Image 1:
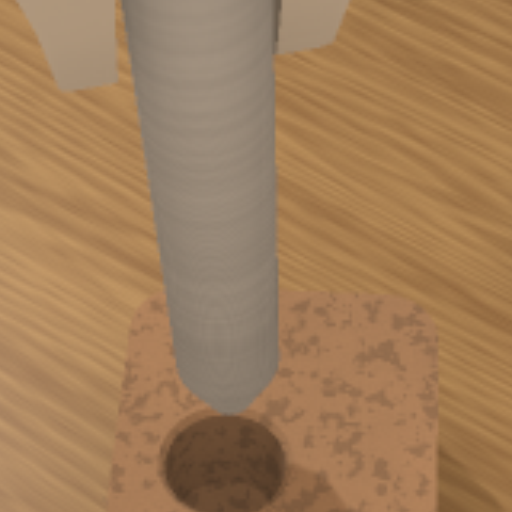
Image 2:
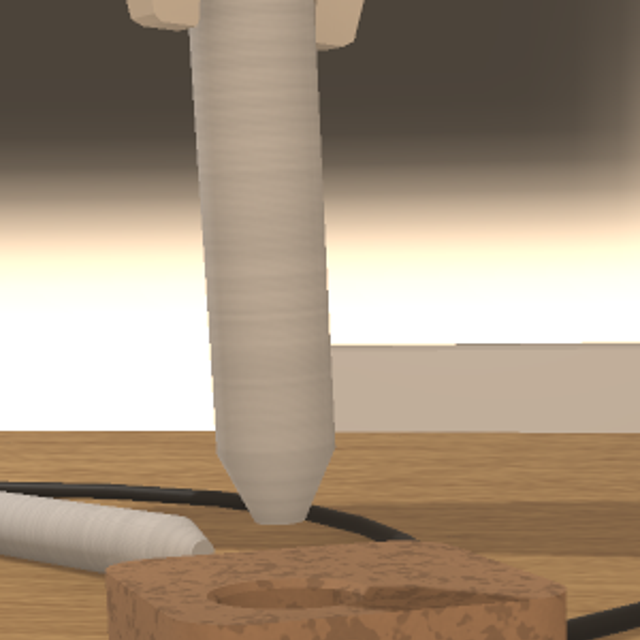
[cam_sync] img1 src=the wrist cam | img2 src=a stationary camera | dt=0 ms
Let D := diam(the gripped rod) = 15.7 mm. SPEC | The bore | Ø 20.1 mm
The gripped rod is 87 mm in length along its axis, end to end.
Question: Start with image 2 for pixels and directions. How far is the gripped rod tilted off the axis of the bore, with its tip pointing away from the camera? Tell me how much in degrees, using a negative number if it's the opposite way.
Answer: +3

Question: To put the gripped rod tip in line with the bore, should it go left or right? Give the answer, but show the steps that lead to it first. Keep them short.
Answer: Tip at (280, 520), bore at (291, 593)
Gap along the axis ≈ 8.8 mm
Pushed straight in, it lands at (281, 585)
Its miss has a component of 9.5 px left
Scale that way ≈ 7.56 px/mm
Offset = 9.5 / 7.56 = 1.3 mm
Final answer: right

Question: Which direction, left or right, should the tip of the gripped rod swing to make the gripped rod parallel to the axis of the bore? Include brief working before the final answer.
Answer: Tip at (280, 520)
50 mm back along its center line: (257, 129)
If it were straight, that would be at (269, 130)
The difference has a component of 11.7 px left
At about 7.92 px/mm, that's 11.7 / 7.92 = 1.5 mm
Its top leans asin(1.5 / 50) = 2° that way, so its tip points right
Final answer: left

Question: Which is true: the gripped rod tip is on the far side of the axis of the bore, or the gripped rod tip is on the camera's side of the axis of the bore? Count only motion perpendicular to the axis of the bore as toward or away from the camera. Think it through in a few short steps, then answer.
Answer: Image 2: tip at (280, 520), bore at (291, 593)
Image 1: tip at (230, 397), bore at (225, 461)
Let g be the gap along the axis, d the offset away from image 2's camera, and s the offset to the right in image 2
s ≈ -1.3 mm
In image 2 it looks 9.7 mm out along the axis: 0.98 g + 0.18 d = 9.7
In image 1 it looks 9.8 mm out along the axis: 0.58 g + 0.75 d - 0.32 s = 9.8
Solving: g = 8.9 mm, d = 5.7 mm
Final answer: far side
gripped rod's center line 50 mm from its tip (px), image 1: (208, 136)
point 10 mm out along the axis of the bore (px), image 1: (224, 423)
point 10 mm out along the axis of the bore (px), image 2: (289, 517)
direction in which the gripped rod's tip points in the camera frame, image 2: [0.05, 0.97, 0.25]
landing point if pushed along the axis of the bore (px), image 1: (231, 431)
